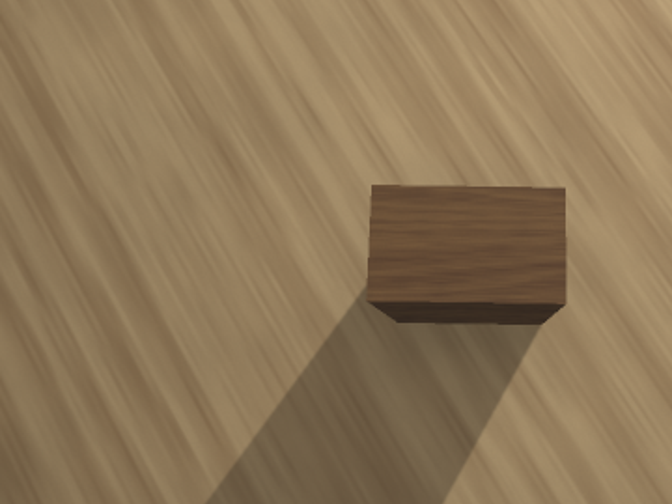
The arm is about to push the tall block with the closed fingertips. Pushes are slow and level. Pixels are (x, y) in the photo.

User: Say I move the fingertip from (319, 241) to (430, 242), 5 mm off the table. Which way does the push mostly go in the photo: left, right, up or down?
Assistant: right

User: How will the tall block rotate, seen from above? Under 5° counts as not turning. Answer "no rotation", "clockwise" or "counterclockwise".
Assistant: clockwise
